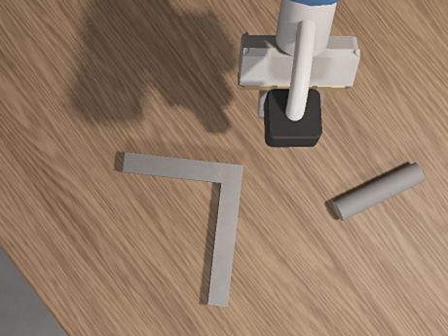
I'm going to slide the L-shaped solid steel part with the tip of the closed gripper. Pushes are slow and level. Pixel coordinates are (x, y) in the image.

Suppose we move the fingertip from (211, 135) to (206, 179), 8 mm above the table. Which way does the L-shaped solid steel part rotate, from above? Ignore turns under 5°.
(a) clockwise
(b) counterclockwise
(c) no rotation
c
